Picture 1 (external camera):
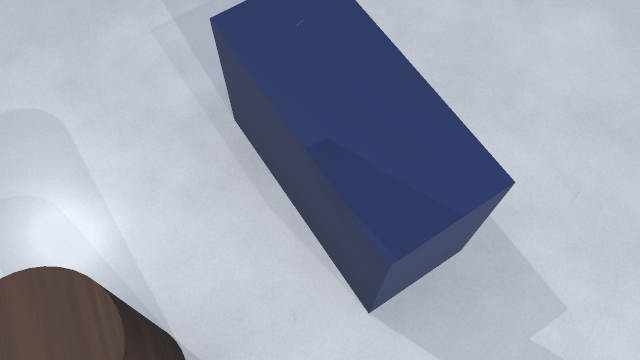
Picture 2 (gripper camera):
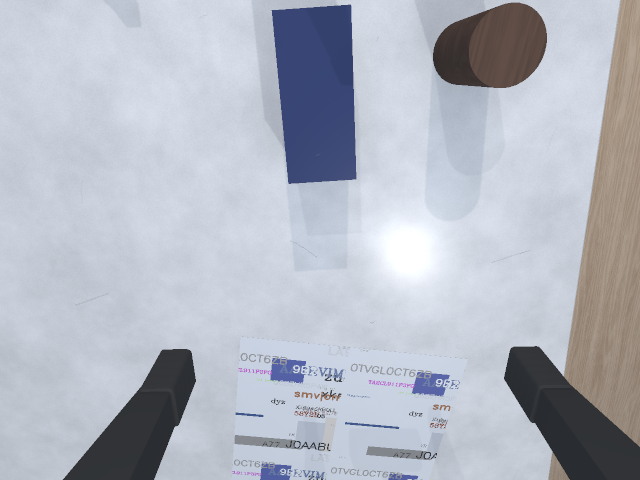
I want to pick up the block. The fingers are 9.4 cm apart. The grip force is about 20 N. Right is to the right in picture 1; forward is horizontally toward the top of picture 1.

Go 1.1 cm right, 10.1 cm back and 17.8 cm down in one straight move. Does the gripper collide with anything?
Yes
